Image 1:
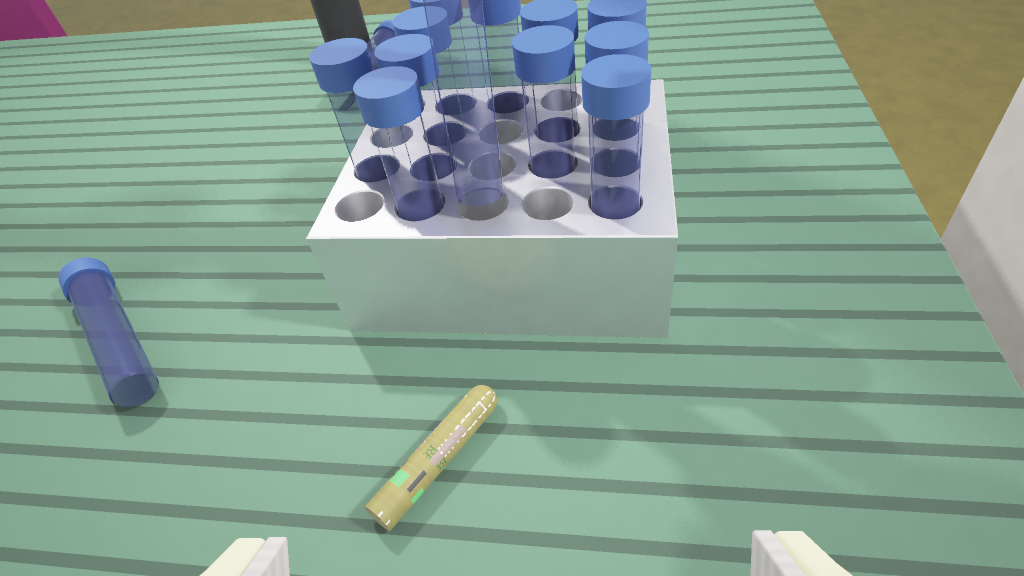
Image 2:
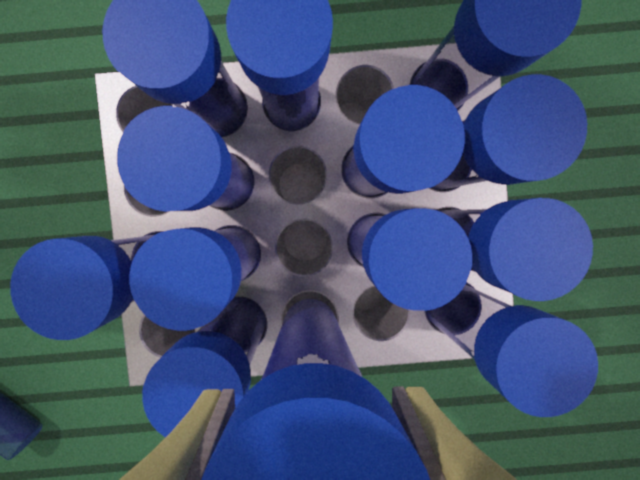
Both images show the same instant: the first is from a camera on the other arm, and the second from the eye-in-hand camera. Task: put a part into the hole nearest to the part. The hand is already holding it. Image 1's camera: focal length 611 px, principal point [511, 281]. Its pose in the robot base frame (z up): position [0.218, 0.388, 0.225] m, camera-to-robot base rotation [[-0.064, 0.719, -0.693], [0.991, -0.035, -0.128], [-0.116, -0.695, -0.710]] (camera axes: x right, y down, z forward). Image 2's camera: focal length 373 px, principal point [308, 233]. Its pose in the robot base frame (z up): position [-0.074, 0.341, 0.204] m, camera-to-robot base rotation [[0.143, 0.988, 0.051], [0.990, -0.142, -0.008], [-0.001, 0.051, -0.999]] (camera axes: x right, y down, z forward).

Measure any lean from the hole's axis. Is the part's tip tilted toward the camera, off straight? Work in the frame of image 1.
Yes.

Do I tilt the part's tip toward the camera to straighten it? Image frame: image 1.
No.

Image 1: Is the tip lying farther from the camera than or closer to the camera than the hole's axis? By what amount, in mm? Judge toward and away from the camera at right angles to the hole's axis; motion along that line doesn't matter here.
Closer, 1.0 mm

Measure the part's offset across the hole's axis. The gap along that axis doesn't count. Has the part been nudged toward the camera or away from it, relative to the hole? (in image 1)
Toward it

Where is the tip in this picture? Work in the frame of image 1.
[480, 194]

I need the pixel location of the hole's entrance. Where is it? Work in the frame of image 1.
[482, 203]

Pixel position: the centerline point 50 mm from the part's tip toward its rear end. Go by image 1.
[466, 99]

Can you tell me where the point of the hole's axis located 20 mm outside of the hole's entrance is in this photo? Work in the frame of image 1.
[476, 171]

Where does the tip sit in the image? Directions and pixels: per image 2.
[310, 325]

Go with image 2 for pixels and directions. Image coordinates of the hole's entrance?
[310, 318]

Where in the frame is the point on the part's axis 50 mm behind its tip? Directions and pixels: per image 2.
[310, 354]

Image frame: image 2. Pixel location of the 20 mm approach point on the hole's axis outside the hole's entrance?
[310, 332]

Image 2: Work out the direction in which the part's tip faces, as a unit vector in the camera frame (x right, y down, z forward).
[0.00, 0.06, 1.00]

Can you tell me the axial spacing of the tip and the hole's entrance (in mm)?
6.7 mm

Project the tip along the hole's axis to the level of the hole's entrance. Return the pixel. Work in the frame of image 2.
[310, 321]

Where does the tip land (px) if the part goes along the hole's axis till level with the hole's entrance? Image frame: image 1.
[482, 204]

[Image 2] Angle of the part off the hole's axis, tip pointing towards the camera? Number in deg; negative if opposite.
-6

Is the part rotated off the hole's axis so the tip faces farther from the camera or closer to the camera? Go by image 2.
Farther
